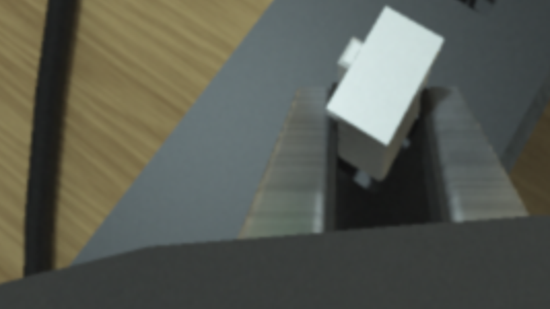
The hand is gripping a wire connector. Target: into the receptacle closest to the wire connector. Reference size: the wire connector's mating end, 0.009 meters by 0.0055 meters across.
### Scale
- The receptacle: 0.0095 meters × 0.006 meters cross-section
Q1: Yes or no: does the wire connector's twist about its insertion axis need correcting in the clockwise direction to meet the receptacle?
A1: Yes
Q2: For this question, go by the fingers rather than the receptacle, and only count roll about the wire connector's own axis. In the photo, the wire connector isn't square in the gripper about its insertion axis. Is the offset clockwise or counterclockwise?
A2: Clockwise
